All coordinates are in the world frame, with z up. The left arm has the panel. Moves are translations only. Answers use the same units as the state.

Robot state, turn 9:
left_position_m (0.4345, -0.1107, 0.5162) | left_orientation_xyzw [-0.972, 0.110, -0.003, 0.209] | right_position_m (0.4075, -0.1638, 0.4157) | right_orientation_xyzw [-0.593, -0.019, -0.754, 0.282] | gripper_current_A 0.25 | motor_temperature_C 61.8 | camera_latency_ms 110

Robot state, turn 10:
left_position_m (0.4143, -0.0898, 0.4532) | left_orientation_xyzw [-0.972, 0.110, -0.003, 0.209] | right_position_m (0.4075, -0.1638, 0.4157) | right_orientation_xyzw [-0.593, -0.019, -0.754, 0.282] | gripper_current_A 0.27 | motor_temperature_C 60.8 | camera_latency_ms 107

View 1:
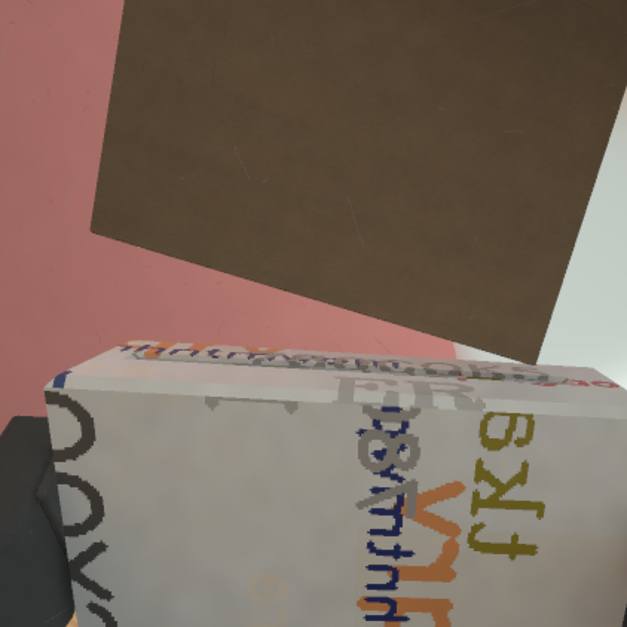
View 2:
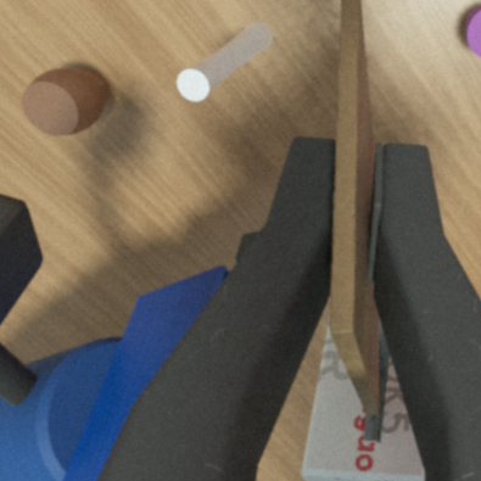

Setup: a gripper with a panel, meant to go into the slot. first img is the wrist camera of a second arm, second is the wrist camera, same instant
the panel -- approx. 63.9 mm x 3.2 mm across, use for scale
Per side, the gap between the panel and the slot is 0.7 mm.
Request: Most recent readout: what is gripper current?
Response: 0.27 A
